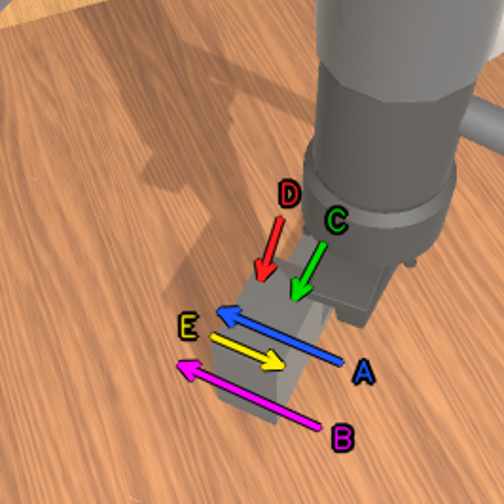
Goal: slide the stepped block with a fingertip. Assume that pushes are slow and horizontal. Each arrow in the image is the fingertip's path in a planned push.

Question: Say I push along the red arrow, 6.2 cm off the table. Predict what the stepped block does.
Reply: It slides, and turns counterclockwise by about 10° (seen from above).
